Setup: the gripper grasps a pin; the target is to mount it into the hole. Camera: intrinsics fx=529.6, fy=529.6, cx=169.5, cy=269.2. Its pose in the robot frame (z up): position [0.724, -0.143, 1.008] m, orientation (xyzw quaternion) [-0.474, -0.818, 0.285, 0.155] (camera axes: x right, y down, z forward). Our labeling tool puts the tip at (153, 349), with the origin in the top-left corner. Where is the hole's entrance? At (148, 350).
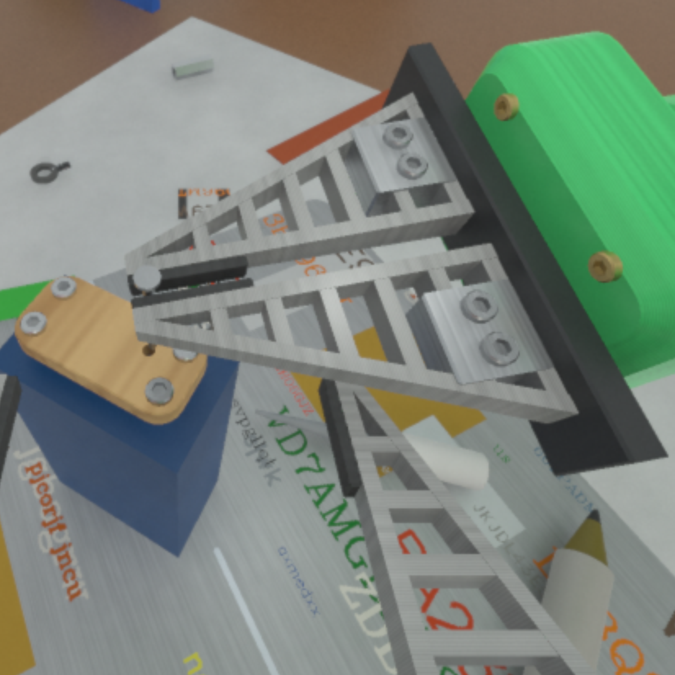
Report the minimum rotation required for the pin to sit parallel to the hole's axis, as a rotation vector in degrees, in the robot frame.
[4, -6, 0]

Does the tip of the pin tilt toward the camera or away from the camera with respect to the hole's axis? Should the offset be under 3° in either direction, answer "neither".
Away

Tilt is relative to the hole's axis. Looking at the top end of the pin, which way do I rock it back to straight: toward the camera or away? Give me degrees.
Away from the camera, 7°

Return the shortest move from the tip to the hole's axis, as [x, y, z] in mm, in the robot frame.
[0.6, -0.9, 0.0]

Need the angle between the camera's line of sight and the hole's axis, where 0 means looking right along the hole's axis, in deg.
29

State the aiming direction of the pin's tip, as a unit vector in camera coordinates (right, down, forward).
[0.00, 0.51, 0.86]

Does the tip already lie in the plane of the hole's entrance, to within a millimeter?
Yes

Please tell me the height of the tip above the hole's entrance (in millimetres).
0.2

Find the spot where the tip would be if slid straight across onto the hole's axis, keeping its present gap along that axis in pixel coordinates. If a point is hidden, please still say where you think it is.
(148, 350)

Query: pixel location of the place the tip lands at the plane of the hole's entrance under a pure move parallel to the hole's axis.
(153, 350)

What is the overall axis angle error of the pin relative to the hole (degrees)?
7
